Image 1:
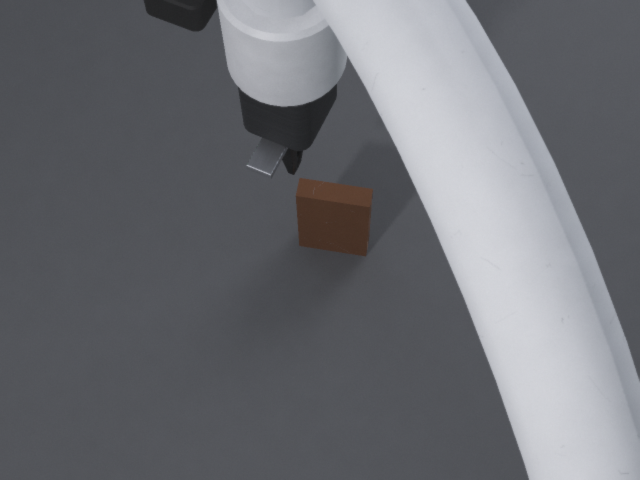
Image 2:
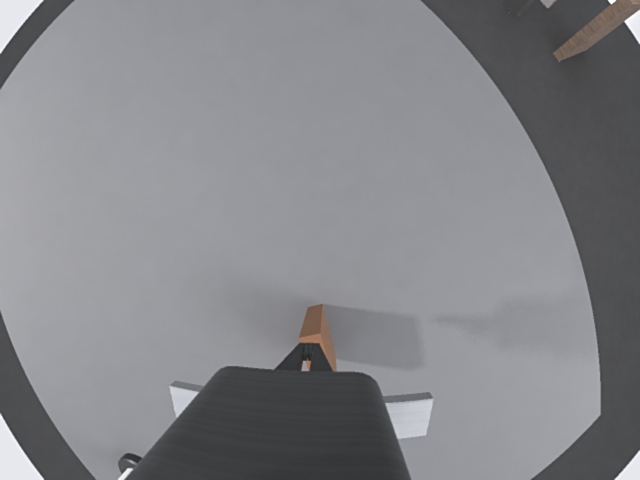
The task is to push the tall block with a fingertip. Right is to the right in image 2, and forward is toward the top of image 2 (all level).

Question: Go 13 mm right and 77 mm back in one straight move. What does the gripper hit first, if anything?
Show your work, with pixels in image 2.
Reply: Path of the gripper's tip: (309, 345) to (329, 439)
Height above the table: 117 mm to 117 mm
Nothing is in the way.
Answer: Nothing
